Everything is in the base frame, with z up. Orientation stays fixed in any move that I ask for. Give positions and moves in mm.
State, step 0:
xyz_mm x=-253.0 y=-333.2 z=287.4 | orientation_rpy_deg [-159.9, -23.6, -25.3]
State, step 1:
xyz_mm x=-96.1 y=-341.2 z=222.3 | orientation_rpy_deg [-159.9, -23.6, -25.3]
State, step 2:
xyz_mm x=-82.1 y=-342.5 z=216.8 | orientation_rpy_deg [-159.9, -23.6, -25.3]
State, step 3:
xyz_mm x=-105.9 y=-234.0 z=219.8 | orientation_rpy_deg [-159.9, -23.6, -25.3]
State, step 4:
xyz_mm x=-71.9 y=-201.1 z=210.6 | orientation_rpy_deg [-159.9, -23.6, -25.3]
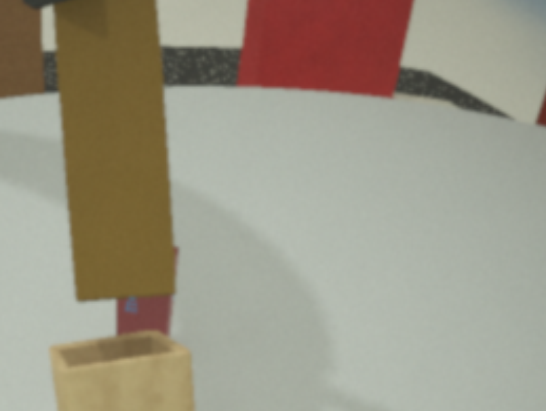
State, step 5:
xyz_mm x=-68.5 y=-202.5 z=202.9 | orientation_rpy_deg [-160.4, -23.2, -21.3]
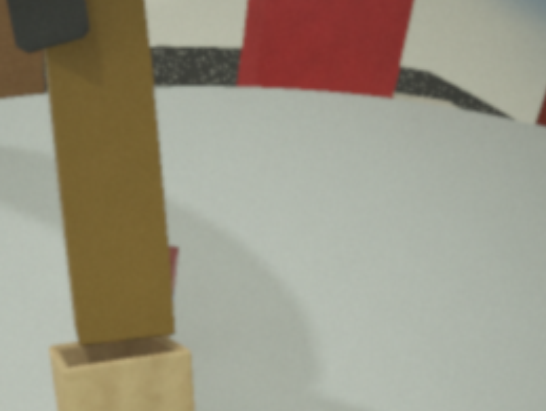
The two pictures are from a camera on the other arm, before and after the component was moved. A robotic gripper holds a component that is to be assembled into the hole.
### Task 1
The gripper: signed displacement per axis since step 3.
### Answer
x=37.4 y=31.5 z=-16.9
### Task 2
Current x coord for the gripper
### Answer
-68.5 mm
